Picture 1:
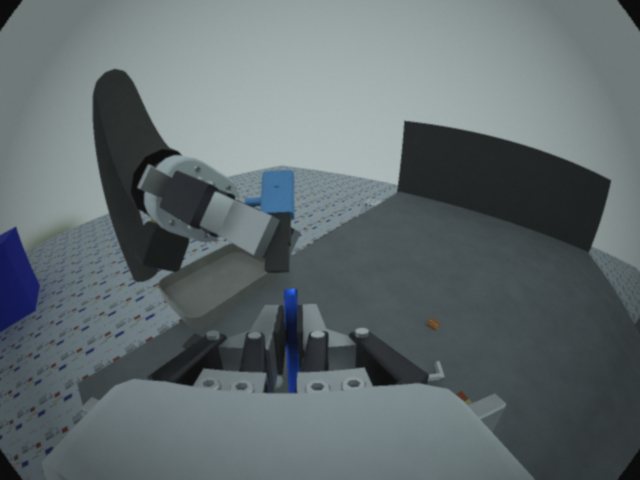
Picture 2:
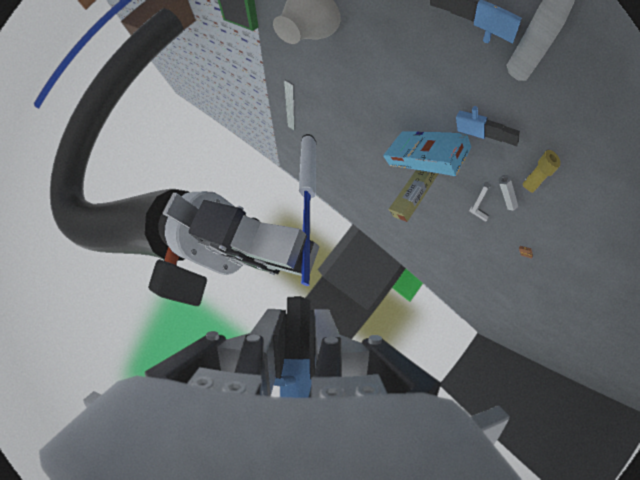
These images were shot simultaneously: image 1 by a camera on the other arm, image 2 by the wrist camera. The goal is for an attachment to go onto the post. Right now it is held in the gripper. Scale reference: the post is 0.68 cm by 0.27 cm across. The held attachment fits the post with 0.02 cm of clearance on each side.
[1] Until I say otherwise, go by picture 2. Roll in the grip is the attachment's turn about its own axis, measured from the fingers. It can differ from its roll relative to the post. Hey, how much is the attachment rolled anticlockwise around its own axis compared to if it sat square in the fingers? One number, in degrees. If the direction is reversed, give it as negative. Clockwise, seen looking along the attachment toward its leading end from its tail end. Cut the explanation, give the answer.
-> 23.7
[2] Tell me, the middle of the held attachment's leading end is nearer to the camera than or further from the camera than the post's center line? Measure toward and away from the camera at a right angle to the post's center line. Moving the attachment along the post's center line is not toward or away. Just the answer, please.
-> Nearer
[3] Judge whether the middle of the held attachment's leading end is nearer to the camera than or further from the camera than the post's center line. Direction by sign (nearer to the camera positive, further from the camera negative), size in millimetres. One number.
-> 5.7
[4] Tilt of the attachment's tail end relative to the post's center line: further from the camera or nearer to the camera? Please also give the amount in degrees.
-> 0.0°
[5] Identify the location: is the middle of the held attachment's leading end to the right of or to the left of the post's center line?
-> Left
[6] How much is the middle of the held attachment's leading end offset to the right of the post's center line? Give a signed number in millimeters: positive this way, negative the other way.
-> -3.4
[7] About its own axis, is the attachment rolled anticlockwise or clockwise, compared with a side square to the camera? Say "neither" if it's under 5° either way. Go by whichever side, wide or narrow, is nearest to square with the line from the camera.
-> Anticlockwise
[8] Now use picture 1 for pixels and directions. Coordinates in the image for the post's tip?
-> (290, 289)
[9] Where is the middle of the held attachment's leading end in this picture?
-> (277, 271)
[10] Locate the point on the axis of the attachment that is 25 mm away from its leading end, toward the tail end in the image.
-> (277, 226)
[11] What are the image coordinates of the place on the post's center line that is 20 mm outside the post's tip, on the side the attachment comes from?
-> (289, 251)
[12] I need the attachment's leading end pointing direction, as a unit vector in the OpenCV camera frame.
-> [0.05, 0.96, -0.28]
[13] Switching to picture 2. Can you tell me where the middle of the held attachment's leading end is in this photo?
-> (298, 298)
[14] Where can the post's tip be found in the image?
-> (305, 284)
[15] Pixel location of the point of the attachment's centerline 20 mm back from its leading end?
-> (298, 337)
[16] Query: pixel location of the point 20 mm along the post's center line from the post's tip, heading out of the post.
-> (305, 320)
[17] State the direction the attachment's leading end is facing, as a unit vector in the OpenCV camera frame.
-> [-0.01, -0.90, 0.44]
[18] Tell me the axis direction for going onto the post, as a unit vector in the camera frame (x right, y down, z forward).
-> [-0.01, -0.90, 0.44]
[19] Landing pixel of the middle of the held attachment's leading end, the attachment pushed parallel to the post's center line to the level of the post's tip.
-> (299, 281)
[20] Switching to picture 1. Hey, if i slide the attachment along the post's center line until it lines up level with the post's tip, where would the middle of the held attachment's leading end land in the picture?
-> (277, 289)
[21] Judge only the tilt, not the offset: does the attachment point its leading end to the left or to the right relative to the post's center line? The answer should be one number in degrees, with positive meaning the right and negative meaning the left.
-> 0.0
